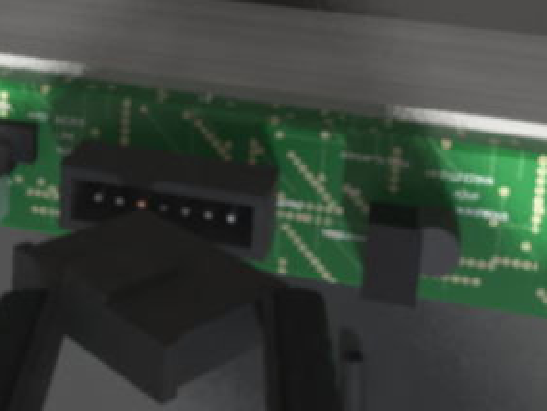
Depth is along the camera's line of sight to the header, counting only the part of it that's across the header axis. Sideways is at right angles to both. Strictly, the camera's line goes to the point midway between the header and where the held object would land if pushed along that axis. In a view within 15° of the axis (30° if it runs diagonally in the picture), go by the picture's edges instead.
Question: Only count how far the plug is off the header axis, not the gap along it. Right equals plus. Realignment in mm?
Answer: -8.6 mm
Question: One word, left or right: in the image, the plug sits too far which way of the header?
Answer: right
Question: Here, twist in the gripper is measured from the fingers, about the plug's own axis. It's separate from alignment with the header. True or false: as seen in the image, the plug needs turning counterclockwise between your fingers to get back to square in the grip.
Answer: True
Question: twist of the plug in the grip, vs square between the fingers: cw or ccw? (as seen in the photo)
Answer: cw
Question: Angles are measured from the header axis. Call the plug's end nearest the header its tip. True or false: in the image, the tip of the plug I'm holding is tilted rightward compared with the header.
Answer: True
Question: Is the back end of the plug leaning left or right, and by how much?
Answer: Left, 30°
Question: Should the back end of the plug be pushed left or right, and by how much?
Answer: Right, 30°
